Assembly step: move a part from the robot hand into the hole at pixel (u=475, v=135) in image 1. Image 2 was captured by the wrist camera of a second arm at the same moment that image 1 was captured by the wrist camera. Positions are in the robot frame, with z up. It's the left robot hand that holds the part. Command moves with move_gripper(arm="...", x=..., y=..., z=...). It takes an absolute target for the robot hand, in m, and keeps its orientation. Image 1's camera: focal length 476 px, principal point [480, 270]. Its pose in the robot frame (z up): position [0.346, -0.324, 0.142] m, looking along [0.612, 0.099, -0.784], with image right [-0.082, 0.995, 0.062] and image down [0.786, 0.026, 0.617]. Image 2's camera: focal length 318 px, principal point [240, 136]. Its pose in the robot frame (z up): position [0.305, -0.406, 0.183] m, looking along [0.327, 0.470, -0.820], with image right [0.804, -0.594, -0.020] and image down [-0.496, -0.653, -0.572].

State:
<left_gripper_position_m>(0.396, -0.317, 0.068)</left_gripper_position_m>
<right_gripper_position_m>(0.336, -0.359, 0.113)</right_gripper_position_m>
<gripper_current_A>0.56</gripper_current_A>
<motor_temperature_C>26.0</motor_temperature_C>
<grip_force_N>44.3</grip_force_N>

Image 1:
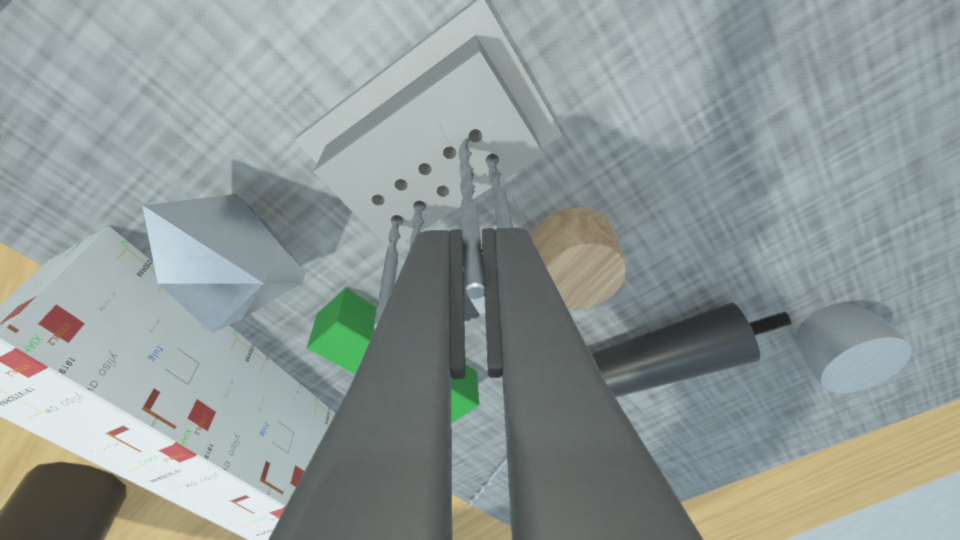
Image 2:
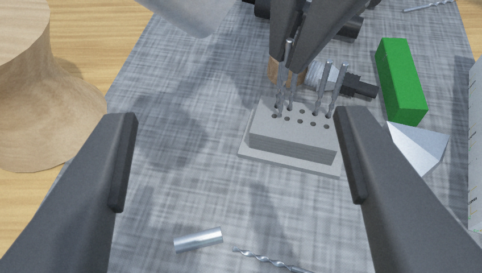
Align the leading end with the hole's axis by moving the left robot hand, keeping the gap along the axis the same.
move_gripper(arm="left", x=0.394, y=-0.314, z=0.068)

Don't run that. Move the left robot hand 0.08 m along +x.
move_gripper(arm="left", x=0.476, y=-0.317, z=0.068)
